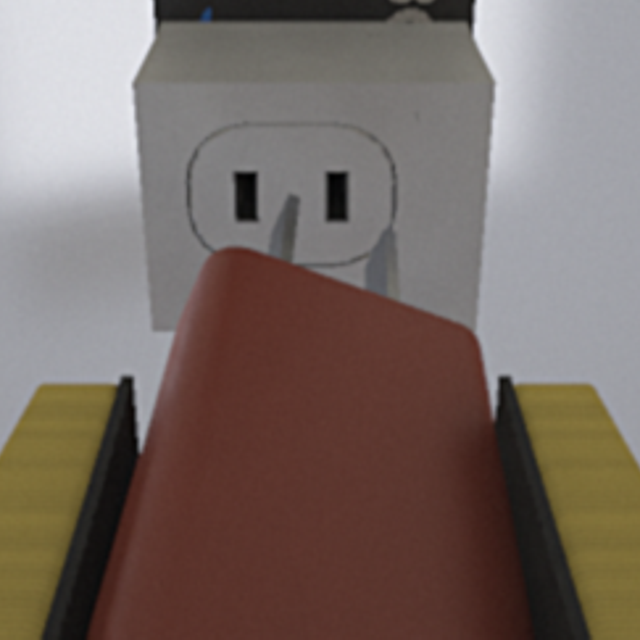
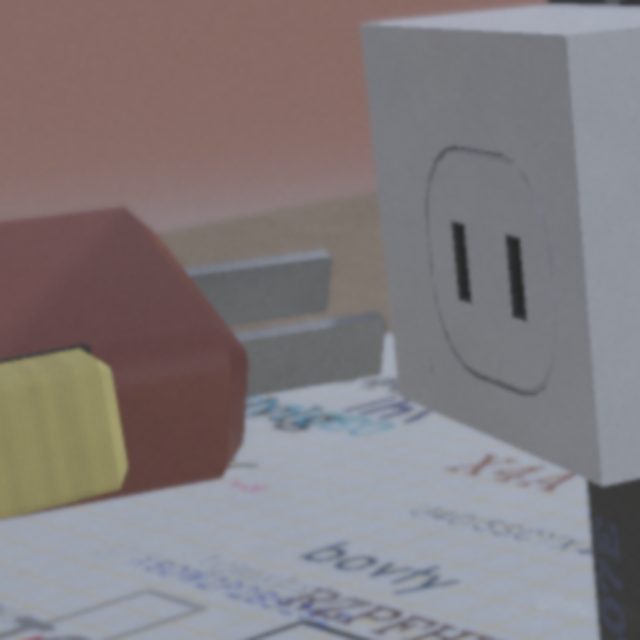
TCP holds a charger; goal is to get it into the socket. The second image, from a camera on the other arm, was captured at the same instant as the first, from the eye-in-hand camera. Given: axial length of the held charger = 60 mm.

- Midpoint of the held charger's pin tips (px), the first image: (333, 230)
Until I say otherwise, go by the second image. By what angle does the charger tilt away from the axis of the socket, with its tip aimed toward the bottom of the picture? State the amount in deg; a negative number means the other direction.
0.8
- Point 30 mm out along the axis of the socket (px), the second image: (191, 318)
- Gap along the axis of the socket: 12 mm
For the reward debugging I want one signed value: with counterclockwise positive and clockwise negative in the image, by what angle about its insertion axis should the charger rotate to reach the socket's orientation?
21.6°
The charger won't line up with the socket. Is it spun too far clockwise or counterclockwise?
It's spun 21.6° too far clockwise.
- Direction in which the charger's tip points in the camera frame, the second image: [0.85, -0.17, 0.49]
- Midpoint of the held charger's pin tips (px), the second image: (354, 311)
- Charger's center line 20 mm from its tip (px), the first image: (327, 349)
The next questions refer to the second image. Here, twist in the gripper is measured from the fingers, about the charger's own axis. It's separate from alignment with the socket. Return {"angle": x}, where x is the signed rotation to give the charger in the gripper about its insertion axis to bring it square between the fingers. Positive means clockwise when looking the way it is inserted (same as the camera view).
{"angle": -21.6}
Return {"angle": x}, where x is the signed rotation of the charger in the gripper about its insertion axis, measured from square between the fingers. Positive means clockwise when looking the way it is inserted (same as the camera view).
{"angle": 21.6}
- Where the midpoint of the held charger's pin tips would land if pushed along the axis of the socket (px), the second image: (467, 292)
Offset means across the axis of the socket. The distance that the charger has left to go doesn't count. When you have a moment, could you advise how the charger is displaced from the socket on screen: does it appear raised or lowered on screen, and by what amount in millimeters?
Lowered, 2 mm
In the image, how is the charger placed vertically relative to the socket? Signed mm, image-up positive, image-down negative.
-2 mm
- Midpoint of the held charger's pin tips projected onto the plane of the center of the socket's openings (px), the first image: (331, 178)
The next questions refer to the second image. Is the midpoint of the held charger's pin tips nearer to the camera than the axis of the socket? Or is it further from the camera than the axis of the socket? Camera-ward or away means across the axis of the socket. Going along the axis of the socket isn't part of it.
Further
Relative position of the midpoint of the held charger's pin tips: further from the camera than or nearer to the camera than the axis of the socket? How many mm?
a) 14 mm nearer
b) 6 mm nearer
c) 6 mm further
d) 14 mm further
c
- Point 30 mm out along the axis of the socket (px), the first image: (283, 353)
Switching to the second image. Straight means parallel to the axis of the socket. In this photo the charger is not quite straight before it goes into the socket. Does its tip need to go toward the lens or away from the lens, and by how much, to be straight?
Toward the lens, 3.1°
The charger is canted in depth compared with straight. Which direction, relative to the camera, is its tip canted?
Away from the camera
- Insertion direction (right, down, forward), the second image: [0.88, -0.19, 0.44]
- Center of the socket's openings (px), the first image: (291, 197)
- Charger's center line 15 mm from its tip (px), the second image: (209, 333)
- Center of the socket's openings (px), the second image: (488, 269)
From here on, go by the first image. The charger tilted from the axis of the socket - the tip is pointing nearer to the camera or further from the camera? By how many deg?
1.4 deg nearer
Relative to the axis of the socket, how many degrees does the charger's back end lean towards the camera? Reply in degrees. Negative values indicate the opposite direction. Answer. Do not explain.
-1.4
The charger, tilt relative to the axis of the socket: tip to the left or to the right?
Right
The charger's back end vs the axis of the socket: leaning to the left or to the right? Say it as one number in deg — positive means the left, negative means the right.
2.8
